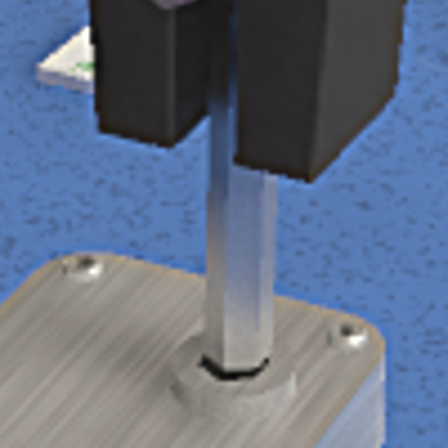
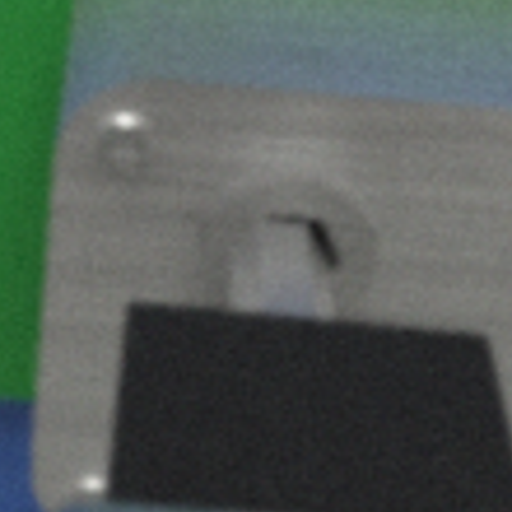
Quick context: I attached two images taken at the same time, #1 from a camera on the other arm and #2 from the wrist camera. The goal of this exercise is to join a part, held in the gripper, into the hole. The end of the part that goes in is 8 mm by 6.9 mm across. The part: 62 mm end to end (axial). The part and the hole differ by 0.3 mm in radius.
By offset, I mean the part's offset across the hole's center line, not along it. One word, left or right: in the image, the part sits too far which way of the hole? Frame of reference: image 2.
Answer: left
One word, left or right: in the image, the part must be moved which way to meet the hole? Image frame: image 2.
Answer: right
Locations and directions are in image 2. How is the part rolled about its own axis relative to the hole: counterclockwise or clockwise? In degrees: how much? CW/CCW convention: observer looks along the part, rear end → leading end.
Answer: 0°
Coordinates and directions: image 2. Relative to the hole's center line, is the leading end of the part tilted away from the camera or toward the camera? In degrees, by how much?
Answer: away, 1°
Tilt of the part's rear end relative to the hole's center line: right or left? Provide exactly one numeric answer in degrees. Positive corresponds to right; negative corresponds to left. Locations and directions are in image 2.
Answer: -1
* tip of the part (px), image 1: (237, 355)
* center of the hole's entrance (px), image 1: (233, 361)
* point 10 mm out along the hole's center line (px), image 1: (234, 289)
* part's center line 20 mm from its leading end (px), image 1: (241, 208)
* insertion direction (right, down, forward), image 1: [0.00, 0.85, 0.53]
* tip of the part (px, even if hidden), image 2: (278, 256)
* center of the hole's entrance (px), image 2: (290, 256)
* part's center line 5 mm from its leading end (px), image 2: (280, 286)
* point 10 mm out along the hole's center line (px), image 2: (297, 319)
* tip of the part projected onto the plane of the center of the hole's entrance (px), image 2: (277, 255)
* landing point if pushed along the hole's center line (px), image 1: (237, 357)
